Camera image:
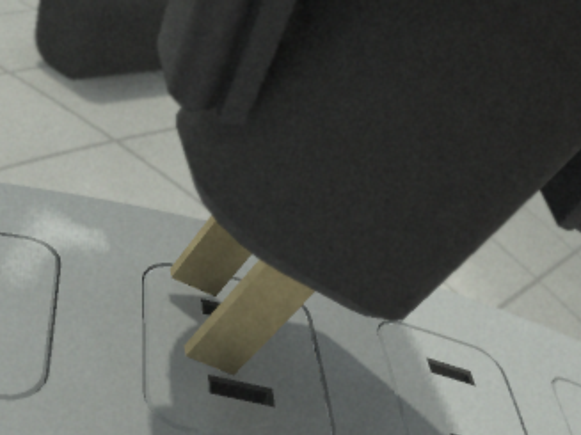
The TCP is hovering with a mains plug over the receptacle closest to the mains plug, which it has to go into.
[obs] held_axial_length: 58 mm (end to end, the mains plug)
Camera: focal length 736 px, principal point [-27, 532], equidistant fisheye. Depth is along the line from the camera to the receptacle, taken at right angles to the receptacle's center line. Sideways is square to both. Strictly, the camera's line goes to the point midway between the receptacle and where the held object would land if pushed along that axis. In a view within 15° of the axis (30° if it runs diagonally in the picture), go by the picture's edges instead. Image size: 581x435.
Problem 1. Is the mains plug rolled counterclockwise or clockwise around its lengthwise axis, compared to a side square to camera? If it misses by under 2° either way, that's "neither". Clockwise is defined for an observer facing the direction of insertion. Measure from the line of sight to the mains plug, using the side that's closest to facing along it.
Counterclockwise
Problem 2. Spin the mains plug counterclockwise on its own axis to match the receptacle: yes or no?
No
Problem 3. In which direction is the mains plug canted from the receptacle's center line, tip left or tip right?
Left
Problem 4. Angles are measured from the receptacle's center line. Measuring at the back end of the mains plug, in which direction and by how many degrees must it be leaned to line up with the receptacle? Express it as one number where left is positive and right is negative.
+16°
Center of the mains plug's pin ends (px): [199, 321]
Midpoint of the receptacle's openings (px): [236, 349]
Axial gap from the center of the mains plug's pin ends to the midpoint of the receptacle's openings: 1 mm
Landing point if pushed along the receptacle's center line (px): [195, 330]
